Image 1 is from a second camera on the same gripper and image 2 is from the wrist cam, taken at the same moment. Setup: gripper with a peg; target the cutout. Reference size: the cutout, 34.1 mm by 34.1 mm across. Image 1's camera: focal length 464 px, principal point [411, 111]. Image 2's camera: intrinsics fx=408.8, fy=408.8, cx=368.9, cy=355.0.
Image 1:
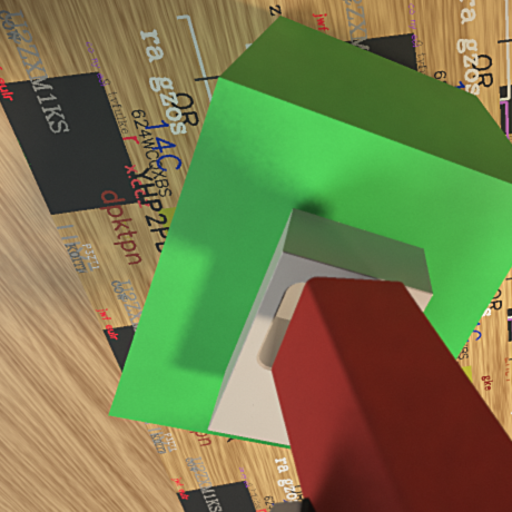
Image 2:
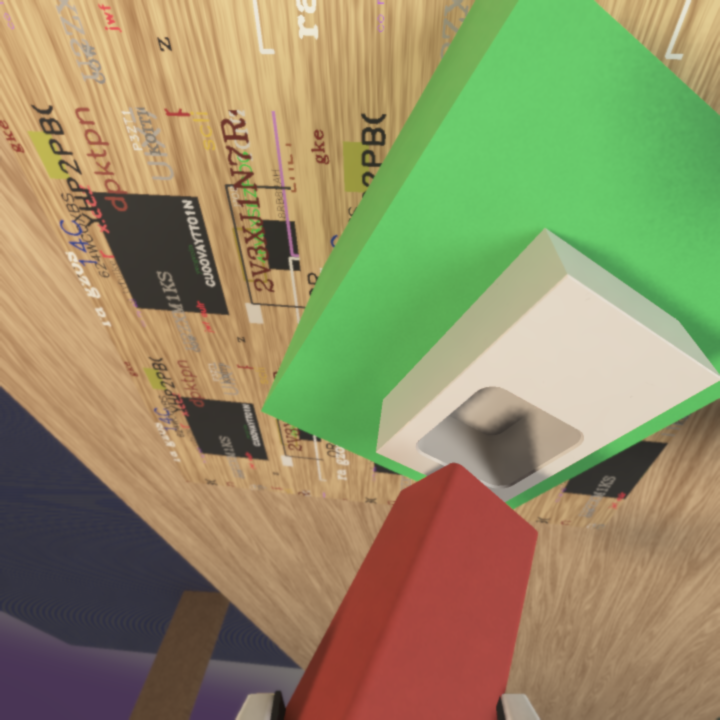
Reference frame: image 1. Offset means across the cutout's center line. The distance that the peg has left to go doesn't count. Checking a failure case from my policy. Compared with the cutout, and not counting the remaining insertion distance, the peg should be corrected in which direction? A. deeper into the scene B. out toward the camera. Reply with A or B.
A
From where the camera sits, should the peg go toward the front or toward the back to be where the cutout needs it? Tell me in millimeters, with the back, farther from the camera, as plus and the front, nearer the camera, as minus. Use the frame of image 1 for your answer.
+17 mm
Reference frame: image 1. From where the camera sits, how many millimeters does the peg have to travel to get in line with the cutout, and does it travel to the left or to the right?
4 mm, to the left
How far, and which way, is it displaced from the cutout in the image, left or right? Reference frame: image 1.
4 mm right
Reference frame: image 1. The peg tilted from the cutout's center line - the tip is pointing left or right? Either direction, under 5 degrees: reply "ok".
left
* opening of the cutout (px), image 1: [326, 338]
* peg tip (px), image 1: [340, 326]
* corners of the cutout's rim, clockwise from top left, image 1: [291, 280], [399, 310], [358, 388], [254, 365]
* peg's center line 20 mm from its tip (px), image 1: [368, 387]
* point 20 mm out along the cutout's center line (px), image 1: [321, 398]
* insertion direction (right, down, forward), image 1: [-0.11, -0.35, 0.93]
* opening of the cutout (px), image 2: [495, 443]
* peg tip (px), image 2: [463, 511]
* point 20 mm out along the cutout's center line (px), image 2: [504, 509]
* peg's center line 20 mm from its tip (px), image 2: [439, 576]
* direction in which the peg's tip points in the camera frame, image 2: [0.46, -0.54, 0.70]
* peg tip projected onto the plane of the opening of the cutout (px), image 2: [461, 473]
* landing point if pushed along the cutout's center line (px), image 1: [342, 293]
